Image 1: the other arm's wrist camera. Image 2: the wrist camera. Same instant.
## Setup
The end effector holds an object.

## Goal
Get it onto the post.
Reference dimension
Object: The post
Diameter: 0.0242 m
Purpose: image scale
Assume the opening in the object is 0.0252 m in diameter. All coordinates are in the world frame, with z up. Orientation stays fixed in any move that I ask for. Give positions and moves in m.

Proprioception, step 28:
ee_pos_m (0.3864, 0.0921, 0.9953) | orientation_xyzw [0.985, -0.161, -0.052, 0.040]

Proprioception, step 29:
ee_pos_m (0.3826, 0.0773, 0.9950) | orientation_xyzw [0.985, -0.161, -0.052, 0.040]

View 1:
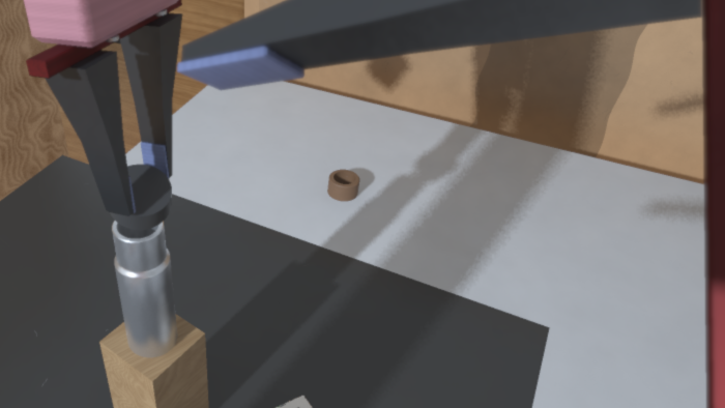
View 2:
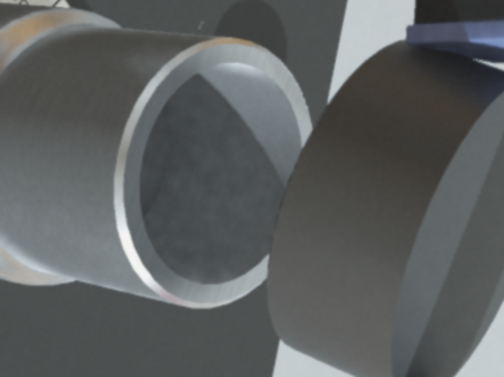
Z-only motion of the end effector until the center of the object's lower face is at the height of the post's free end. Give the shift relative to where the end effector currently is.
(0.0000, 0.0000, -0.0133)
